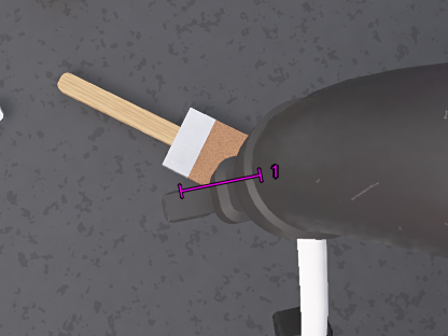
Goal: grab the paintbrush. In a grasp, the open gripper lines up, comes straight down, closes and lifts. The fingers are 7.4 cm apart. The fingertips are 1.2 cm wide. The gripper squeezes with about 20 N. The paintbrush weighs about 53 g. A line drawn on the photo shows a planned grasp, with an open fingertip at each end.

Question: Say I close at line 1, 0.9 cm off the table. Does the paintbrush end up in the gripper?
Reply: No.
